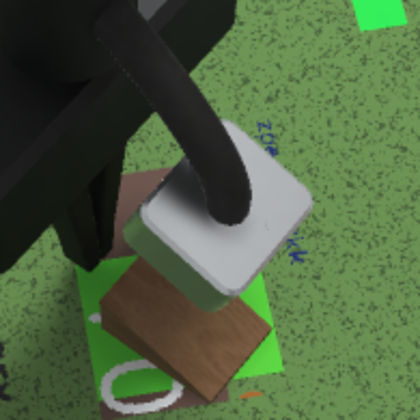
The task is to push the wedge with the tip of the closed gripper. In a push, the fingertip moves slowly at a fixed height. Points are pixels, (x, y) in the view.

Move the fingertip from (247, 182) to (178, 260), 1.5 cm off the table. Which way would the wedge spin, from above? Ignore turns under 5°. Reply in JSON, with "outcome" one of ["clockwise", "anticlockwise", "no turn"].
{"outcome": "anticlockwise"}
